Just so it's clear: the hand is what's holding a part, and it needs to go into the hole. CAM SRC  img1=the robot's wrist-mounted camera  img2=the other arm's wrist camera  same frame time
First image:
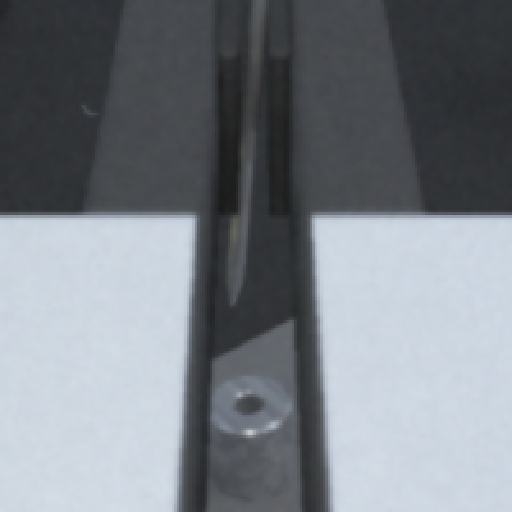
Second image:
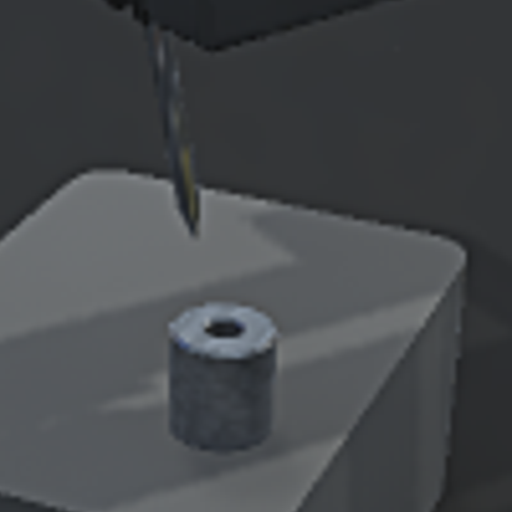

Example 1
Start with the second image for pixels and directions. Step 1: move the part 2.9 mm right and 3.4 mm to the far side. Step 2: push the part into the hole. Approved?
No. Swing the part's rear end 11° right and 3° to the near side, pivoting on its tip. Then make that move, and slide it straight in.

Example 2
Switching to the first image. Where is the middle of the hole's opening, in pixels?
[249, 402]

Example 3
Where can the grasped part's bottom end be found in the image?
[232, 304]

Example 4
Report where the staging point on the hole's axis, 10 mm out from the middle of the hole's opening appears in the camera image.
[243, 334]

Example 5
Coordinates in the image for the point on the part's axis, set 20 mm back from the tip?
[246, 148]

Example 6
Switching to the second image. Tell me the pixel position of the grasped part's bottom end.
[194, 238]

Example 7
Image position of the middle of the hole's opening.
[224, 327]

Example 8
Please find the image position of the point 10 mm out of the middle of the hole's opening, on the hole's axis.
[227, 230]

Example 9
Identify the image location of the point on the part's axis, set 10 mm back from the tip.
[176, 132]

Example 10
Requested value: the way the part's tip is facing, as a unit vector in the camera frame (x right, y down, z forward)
[0.18, 0.91, 0.38]

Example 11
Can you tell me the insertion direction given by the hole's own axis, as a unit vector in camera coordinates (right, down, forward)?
[0.00, 0.90, 0.44]

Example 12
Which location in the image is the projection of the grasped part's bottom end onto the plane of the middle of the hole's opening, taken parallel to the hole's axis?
[191, 344]

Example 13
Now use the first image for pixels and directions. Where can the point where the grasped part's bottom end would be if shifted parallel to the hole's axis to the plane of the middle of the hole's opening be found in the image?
[237, 378]
